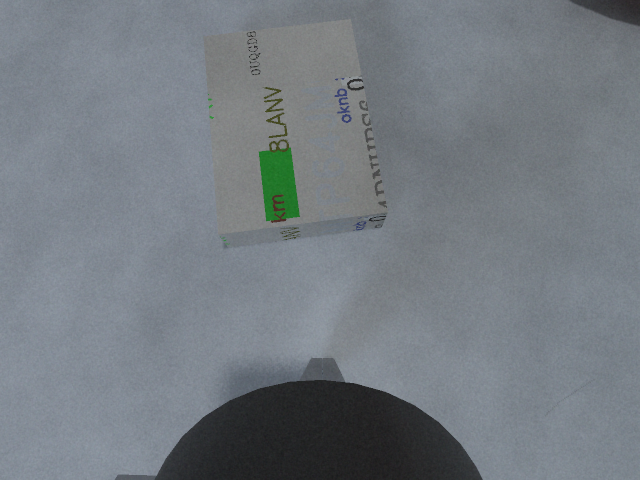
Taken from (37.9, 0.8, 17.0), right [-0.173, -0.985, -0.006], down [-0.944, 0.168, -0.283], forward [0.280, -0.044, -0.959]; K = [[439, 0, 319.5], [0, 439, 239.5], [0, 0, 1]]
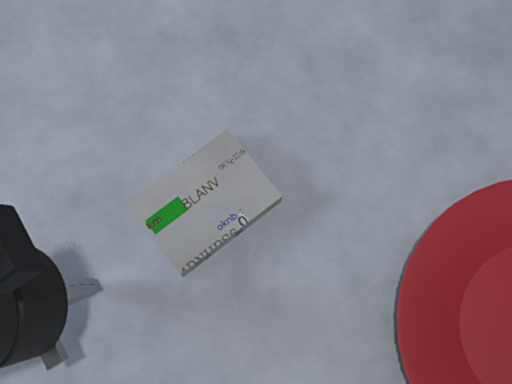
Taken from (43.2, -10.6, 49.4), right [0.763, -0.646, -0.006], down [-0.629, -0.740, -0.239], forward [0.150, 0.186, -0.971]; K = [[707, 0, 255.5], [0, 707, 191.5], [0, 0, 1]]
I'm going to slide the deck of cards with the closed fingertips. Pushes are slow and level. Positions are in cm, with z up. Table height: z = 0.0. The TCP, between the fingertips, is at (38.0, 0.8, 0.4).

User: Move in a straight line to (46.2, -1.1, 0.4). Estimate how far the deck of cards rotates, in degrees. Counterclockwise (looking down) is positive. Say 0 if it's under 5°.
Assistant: 15

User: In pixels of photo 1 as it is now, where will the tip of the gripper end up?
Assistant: (334, 157)

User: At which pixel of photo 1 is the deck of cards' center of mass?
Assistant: (291, 130)

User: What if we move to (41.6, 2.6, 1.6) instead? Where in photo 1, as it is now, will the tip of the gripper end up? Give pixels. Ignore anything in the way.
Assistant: (256, 274)

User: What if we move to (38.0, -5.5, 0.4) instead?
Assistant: (490, 336)
